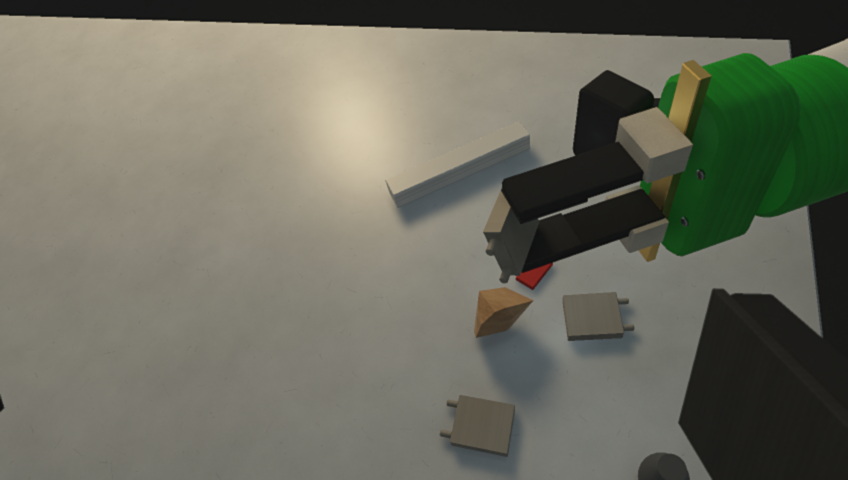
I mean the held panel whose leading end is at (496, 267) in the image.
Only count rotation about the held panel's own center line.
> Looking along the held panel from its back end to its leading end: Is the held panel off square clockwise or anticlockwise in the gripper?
clockwise
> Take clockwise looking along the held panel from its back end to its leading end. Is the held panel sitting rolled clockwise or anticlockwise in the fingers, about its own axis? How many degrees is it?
18° clockwise
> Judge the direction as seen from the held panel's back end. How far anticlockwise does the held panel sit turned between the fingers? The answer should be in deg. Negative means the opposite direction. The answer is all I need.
-18
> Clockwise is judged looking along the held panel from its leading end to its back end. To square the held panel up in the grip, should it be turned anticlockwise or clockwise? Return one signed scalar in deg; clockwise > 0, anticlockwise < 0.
18
